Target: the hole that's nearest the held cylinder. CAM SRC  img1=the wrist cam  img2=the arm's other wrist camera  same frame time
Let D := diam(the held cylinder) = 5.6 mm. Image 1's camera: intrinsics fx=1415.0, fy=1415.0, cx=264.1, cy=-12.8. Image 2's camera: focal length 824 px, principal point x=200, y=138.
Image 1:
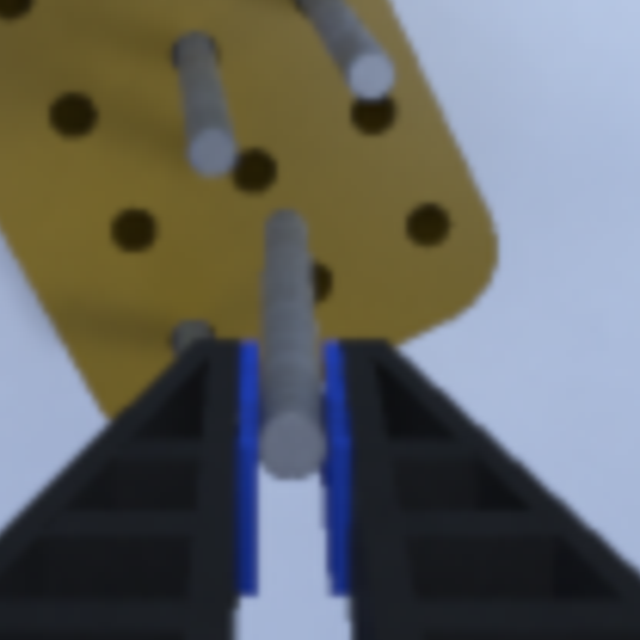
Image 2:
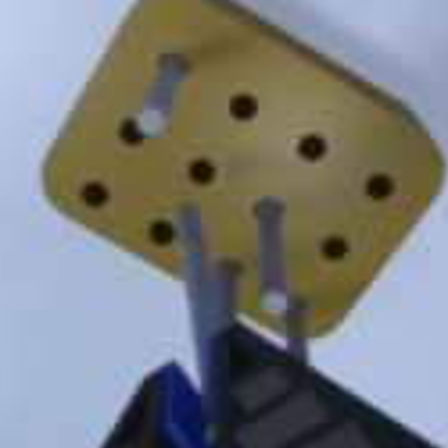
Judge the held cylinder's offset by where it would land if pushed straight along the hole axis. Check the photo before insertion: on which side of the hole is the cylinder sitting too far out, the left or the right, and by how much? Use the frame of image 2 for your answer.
The left, 1.6 mm
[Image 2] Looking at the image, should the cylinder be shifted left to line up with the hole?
No
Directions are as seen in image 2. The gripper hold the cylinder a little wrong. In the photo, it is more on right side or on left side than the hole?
Left side
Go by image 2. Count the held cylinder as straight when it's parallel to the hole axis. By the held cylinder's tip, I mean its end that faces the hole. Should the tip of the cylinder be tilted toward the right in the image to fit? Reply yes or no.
yes
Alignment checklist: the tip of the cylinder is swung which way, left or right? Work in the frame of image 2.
left
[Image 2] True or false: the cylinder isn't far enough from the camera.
False
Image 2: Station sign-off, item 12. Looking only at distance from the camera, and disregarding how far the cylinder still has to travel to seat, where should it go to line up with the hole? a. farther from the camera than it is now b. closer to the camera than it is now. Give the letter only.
b
